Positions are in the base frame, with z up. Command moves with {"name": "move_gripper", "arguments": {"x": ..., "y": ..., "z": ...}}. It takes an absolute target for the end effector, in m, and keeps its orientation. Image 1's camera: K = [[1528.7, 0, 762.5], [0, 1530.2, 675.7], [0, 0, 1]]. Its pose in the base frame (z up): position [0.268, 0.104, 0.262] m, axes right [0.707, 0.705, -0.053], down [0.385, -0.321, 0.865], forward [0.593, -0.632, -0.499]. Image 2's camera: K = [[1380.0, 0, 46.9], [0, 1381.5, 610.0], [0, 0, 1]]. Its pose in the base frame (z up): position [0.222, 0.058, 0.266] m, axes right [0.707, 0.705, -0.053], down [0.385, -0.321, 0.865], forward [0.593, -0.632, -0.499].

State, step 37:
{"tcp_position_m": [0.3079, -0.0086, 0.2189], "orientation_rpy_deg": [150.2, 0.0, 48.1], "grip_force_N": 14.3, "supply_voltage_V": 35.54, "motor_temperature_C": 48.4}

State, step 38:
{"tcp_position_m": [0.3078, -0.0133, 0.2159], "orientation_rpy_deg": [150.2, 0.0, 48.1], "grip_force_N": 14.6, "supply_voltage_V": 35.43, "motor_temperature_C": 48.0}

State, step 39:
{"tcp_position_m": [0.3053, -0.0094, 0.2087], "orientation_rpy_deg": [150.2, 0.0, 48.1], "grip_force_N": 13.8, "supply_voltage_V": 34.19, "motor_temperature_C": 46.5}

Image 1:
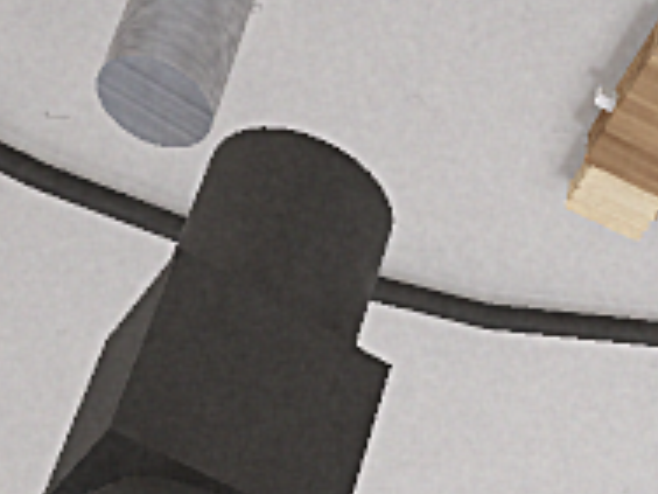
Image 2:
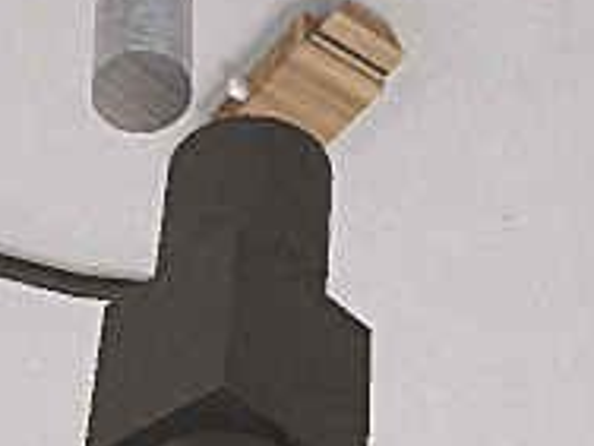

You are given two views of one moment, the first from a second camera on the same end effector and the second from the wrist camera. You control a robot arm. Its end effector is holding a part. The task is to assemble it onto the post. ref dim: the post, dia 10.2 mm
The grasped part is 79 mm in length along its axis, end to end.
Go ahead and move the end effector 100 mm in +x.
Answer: {"name": "move_gripper", "arguments": {"x": 0.4053, "y": -0.0094, "z": 0.2087}}

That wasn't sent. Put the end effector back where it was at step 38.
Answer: {"name": "move_gripper", "arguments": {"x": 0.3078, "y": -0.0133, "z": 0.2159}}
